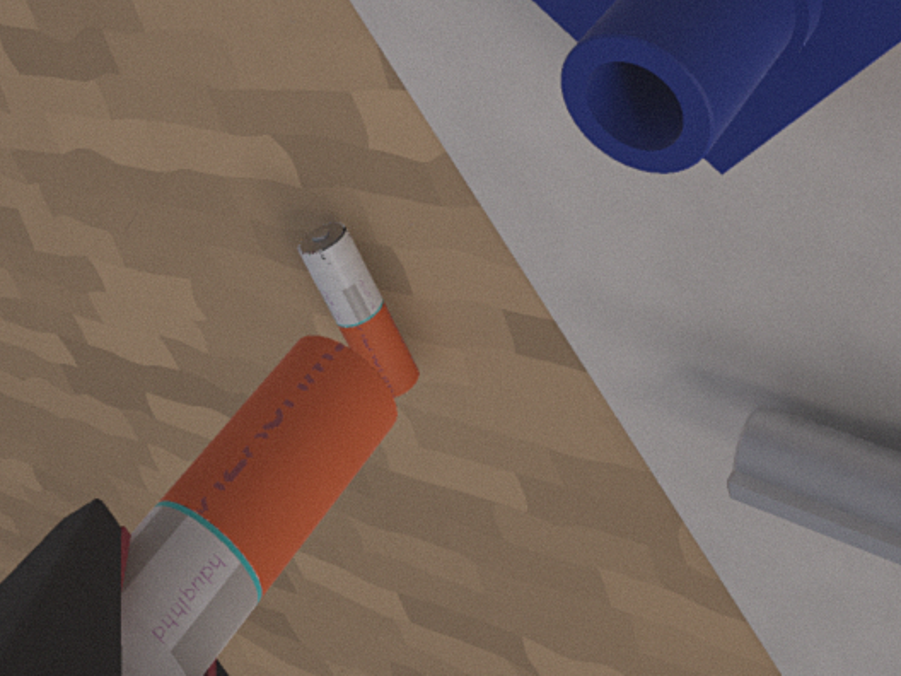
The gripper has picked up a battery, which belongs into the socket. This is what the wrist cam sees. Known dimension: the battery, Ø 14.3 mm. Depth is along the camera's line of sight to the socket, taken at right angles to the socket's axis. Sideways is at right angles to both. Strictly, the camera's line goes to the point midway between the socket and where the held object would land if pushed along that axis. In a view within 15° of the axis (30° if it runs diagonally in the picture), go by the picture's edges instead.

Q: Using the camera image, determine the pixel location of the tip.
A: (346, 380)

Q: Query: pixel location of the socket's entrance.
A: (633, 106)

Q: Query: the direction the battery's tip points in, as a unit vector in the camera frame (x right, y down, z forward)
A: [0.59, -0.54, 0.60]

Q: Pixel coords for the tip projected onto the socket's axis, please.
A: (387, 405)

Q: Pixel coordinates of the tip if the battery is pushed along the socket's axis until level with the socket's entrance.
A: (597, 90)

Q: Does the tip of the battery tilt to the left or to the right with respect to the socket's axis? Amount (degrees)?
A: left, 1°

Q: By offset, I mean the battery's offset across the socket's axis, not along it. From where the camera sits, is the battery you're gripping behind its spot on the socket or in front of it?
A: Behind

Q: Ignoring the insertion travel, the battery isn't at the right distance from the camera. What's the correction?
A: Bring it closer to the camera.

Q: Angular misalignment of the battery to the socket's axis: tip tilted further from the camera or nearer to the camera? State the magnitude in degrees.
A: nearer, 2°

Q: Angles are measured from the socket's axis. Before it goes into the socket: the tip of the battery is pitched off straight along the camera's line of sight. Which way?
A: Toward the lens

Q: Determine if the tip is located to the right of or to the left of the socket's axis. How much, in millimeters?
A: left, 5 mm

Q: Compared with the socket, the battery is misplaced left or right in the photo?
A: Left
